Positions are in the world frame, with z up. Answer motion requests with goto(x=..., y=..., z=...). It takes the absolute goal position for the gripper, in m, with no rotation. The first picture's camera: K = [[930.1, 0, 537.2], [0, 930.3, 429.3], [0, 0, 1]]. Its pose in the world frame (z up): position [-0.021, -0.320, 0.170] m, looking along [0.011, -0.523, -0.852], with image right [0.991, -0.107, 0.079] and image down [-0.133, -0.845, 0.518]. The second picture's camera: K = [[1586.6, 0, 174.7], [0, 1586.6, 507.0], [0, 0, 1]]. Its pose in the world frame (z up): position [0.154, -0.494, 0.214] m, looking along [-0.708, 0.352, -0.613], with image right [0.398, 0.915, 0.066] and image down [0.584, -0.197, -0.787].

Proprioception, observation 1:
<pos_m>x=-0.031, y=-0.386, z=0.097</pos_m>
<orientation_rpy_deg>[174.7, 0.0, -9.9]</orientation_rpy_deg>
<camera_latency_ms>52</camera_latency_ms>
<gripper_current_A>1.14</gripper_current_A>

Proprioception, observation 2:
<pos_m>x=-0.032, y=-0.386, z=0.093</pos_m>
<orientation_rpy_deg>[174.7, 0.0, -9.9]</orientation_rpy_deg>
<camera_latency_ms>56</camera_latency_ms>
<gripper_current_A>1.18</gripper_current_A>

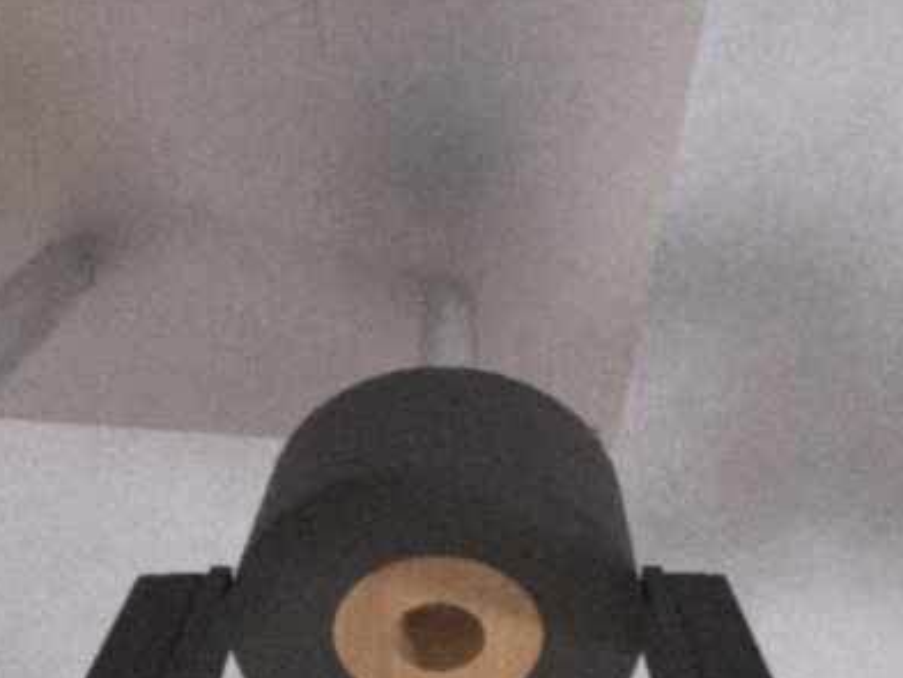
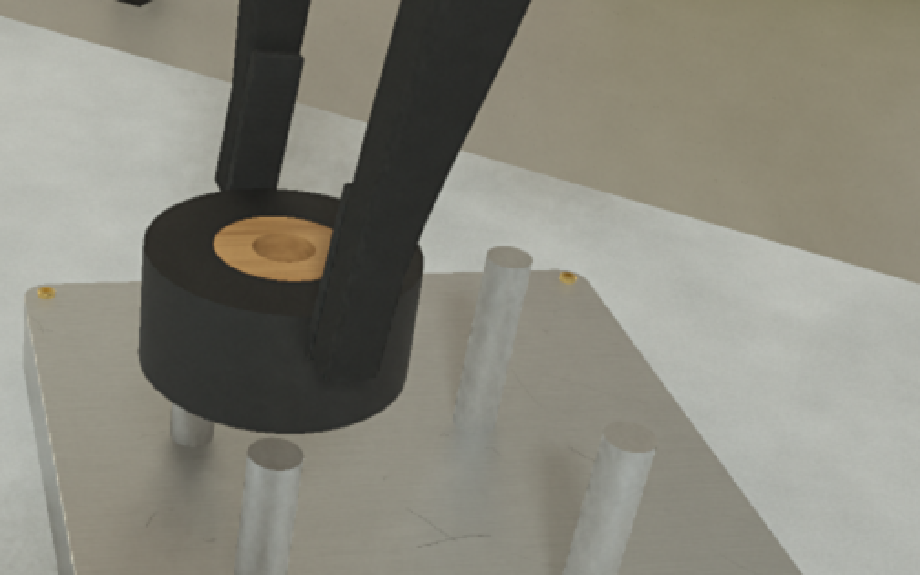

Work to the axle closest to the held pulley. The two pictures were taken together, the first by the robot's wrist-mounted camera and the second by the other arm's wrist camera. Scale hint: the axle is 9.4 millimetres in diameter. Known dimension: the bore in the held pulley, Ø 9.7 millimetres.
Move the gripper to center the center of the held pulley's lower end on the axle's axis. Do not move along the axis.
goto(x=-0.032, y=-0.383, z=0.093)
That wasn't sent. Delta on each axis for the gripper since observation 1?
x=-0.001, y=0.000, z=-0.004
